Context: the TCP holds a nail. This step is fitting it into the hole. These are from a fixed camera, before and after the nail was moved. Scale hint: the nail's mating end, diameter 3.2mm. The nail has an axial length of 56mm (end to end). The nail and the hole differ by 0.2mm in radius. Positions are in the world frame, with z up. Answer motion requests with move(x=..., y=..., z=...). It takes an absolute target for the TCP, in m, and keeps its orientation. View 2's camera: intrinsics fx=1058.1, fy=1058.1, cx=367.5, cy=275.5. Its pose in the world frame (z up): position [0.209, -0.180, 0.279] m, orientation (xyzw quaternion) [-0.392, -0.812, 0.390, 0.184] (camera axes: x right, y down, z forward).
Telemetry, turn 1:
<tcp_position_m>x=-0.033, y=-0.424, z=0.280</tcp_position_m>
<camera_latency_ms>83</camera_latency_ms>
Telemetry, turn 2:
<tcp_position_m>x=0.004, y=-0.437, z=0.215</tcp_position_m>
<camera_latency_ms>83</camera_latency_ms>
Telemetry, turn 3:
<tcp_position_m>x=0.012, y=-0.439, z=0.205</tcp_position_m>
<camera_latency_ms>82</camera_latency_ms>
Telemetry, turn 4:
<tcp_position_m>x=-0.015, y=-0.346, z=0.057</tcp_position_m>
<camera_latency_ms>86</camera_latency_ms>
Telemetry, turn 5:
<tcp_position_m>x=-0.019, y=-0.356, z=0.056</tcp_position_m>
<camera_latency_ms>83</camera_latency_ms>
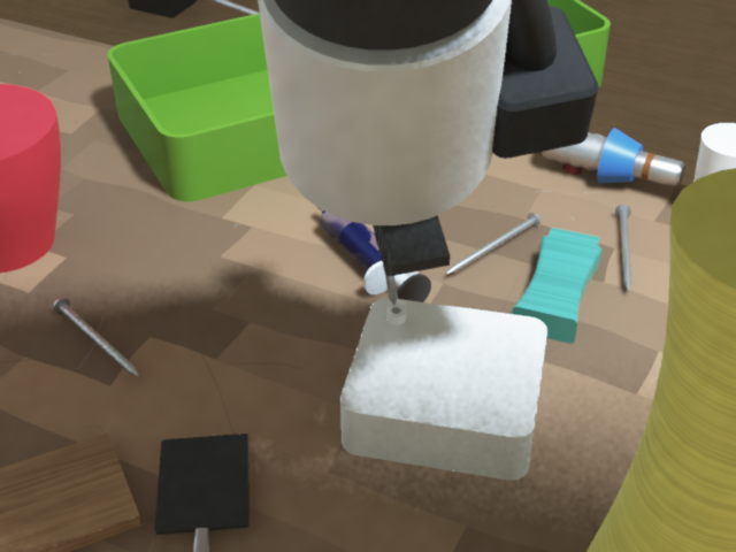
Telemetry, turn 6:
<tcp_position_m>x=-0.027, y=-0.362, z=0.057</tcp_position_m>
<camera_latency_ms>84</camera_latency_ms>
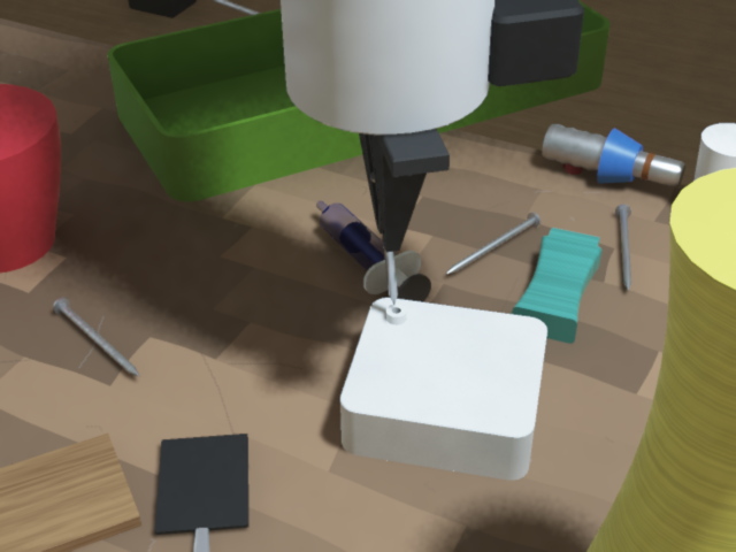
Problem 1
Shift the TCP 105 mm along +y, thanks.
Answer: move(x=-0.027, y=-0.257, z=0.057)
